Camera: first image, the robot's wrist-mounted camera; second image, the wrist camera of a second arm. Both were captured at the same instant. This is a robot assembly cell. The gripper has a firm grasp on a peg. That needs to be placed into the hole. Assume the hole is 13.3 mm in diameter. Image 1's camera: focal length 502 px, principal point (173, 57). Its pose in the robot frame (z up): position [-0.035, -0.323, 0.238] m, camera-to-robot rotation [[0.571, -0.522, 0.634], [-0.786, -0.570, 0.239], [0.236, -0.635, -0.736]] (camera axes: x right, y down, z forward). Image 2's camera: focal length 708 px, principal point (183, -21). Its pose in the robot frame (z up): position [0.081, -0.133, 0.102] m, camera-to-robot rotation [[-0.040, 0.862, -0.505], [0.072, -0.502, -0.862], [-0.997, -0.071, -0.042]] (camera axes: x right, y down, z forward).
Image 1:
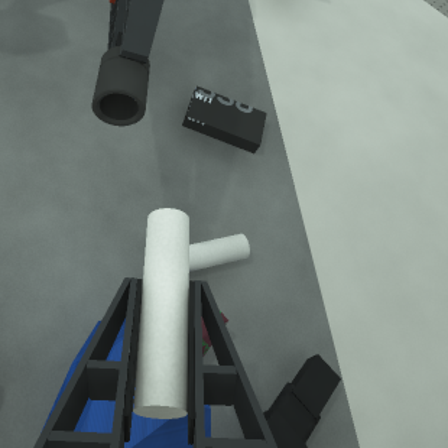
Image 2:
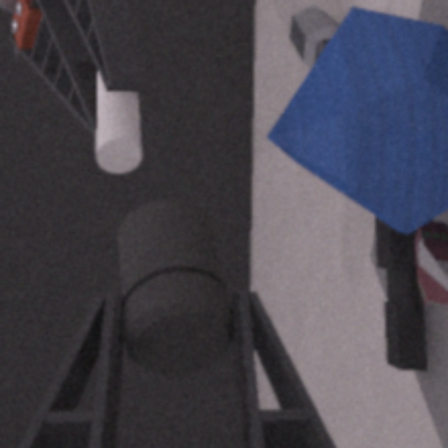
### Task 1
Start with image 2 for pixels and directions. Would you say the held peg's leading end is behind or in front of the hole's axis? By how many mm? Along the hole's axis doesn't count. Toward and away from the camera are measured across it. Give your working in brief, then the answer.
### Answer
Image 2: leading end at (119, 156), hole at (165, 232)
Image 1: leading end at (168, 219), hole at (118, 109)
Let g be the gap along the axis, d the offset away from image 2's camera, and s the offset to the right in image 2
s ≈ -8.4 mm
In image 2 it looks 20.1 mm out along the axis: 0.74 g - 0.67 d - 0.03 s = 20.1
In image 1 it looks 18.2 mm across the axis (right is positive): 0.98 d - 0.2 s = 18.2
Solving: g = 42.1 mm, d = 16.9 mm
Answer: behind, 16.9 mm
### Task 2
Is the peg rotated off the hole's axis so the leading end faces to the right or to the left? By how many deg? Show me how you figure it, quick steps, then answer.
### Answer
Leading end at (119, 156)
20 mm back along its center line: (118, 108)
If it were straight, that would be at (115, 107)
The difference has a component of 2.4 px to the right
At about 3.57 px/mm, that's 2.4 / 3.57 = 0.7 mm
Its tail end leans asin(0.7 / 20) = 2° that way, so its leading end points to the left
Answer: left, 2°
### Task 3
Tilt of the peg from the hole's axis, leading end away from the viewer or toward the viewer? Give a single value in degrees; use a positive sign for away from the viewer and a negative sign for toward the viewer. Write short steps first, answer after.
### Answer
Leading end at (119, 156)
20 mm back along its center line: (118, 108)
If it were straight, that would be at (115, 107)
The difference has a component of 0.7 px away from the viewer
At about 2.83 px/mm, that's 0.7 / 2.83 = 0.2 mm
Its tail end leans asin(0.2 / 20) = 1° that way, so its leading end points toward the viewer
Answer: -1
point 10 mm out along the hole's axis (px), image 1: (115, 131)
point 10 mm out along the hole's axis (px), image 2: (160, 194)
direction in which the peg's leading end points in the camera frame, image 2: [0.10, 0.46, -0.88]
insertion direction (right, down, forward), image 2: [0.13, 0.47, -0.88]
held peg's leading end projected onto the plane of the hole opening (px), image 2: (129, 296)
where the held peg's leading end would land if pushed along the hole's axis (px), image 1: (173, 107)
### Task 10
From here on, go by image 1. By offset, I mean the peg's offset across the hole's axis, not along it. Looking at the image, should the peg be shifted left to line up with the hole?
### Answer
Yes
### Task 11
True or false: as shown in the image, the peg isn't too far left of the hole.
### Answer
True
